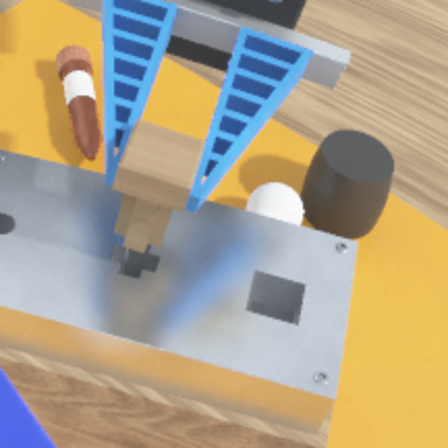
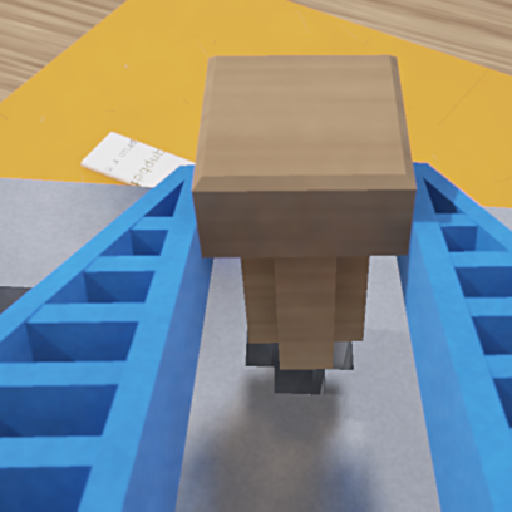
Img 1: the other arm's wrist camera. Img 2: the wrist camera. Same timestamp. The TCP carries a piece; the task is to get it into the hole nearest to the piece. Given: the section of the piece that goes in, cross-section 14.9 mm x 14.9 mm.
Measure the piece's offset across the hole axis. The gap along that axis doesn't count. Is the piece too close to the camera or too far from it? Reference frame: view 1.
Too far
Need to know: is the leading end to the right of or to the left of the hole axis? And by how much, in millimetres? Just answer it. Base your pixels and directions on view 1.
0 mm
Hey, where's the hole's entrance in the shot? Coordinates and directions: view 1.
(134, 258)
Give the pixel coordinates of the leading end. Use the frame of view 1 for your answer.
(139, 232)
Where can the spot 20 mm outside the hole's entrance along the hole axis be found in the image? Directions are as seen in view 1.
(140, 215)
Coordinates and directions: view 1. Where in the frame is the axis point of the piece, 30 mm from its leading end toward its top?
(159, 165)
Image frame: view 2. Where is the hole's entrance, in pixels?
(299, 347)
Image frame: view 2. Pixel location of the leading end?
(305, 321)
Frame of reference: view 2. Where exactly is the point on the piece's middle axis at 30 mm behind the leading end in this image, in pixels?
(304, 154)
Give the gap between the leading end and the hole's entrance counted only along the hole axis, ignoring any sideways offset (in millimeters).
10 mm
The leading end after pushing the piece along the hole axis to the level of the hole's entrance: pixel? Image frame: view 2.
(299, 361)
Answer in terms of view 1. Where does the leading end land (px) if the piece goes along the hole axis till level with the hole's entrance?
(136, 252)
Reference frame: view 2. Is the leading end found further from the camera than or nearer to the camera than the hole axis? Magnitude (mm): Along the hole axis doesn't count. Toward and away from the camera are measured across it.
Nearer, 2 mm
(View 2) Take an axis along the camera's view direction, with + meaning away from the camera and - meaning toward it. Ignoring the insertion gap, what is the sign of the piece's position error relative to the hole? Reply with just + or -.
-
